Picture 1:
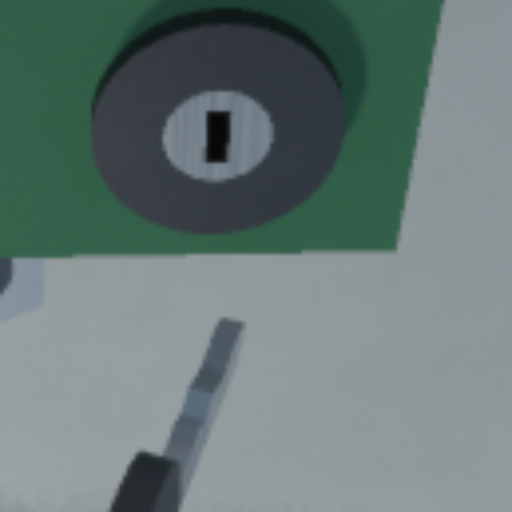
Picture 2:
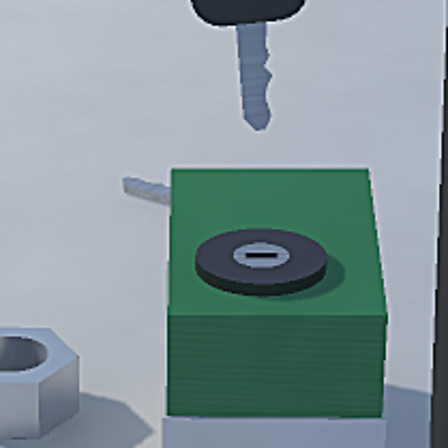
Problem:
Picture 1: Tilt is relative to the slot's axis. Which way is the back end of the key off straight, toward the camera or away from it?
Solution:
Away from the camera, by 4°.

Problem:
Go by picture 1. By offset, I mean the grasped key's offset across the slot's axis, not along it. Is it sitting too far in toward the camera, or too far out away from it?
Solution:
Too far out away from it

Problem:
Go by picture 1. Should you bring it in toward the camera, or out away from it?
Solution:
In toward the camera

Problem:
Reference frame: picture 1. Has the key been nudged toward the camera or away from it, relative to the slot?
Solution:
Away from it

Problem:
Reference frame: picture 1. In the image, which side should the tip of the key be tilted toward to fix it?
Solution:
Left
